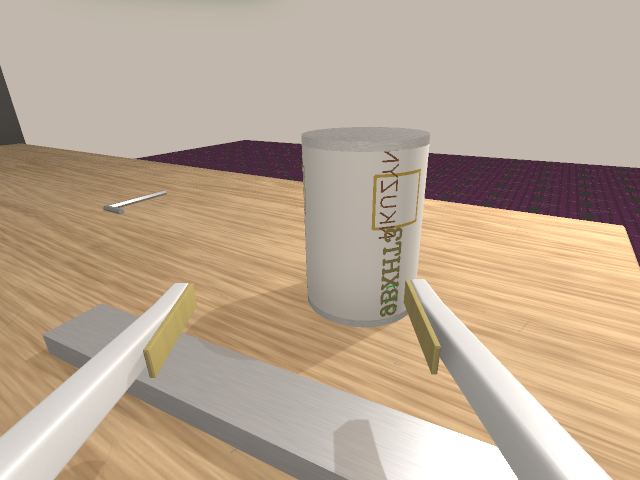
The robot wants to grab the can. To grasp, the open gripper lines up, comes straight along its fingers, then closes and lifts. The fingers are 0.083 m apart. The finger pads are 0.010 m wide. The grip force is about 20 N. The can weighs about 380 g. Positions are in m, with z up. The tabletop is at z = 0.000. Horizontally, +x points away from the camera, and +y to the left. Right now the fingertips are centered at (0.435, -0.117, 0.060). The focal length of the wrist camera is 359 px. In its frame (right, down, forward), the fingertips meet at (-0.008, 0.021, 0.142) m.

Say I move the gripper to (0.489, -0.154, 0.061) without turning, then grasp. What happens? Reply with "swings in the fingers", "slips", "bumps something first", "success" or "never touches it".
never touches it

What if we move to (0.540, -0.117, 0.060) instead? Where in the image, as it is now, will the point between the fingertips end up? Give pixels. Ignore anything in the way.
(307, 210)

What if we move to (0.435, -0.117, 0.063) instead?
(299, 284)

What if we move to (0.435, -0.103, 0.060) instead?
(262, 293)

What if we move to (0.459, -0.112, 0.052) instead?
(291, 280)
